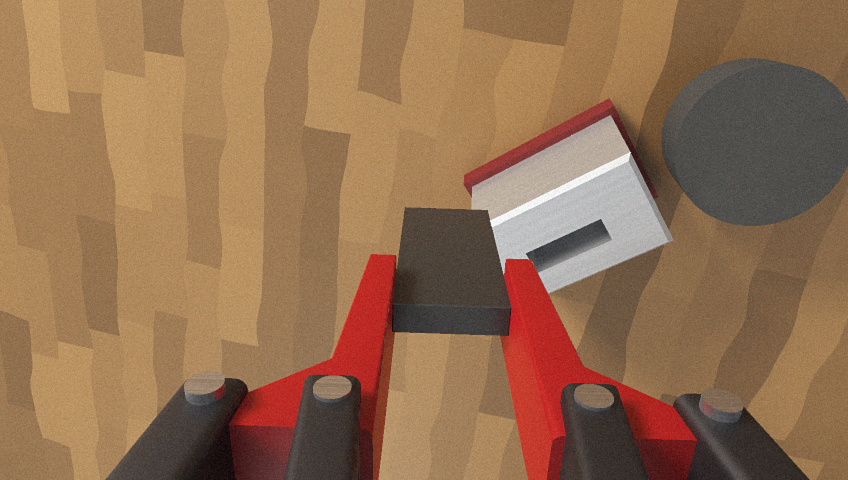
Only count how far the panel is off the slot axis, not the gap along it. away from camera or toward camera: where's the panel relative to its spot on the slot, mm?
toward camera, 18 mm
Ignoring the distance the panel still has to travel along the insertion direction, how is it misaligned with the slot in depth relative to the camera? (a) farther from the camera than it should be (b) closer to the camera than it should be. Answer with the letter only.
b
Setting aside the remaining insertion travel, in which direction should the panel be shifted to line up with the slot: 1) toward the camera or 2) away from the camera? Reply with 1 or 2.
2
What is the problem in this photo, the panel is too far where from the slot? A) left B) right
A
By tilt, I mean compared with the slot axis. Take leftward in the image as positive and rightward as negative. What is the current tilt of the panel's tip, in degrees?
5°
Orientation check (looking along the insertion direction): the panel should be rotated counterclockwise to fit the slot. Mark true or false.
True
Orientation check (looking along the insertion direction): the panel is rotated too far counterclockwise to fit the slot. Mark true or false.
False
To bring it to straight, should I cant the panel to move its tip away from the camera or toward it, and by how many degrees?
Tip toward the camera, 8°
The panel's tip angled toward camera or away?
away
